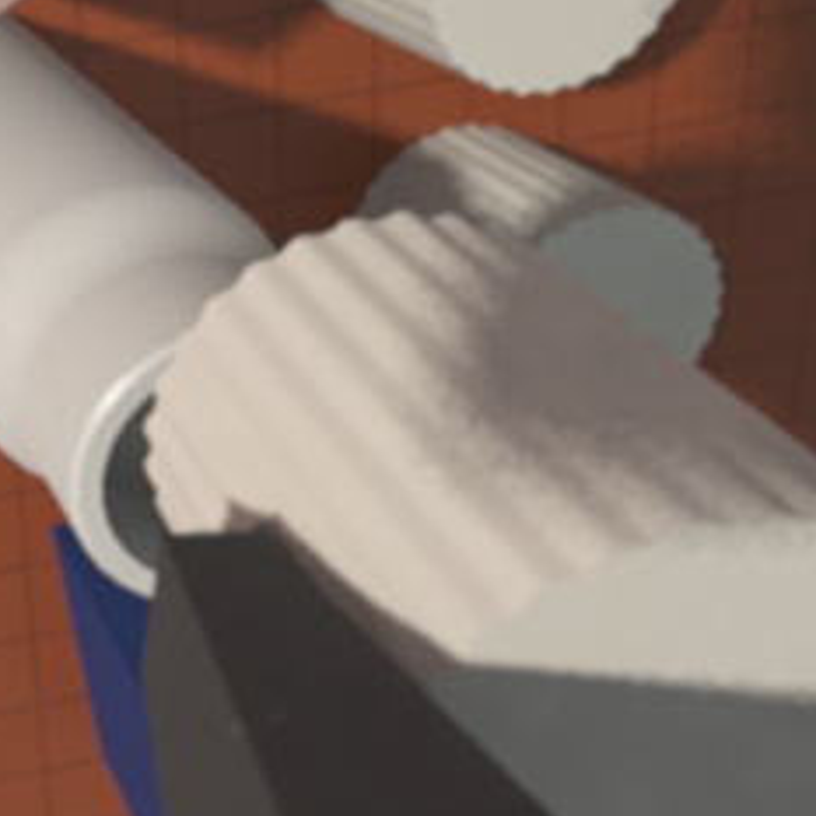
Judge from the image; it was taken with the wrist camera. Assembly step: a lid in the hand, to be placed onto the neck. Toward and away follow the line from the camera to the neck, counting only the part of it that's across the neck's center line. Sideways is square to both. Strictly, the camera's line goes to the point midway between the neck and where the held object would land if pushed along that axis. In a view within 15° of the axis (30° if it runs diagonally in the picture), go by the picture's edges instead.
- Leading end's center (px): (366,414)
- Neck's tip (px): (232,472)
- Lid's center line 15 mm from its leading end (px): (499,563)
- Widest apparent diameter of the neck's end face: 320 px
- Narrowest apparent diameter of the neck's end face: 254 px
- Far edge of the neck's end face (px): (318,563)
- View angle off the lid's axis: 43 degrees
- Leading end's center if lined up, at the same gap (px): (283,535)
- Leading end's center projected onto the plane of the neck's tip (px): (308,358)
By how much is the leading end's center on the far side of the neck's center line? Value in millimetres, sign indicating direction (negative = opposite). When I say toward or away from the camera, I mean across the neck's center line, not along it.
-4
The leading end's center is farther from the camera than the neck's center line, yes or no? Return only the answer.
No
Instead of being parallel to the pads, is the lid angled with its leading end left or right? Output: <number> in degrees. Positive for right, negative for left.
-1
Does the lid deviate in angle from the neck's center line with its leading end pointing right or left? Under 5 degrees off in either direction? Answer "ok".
ok
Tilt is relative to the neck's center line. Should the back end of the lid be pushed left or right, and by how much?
Right, 3°
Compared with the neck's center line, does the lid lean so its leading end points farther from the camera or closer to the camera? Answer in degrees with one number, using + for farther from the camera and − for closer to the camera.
-1
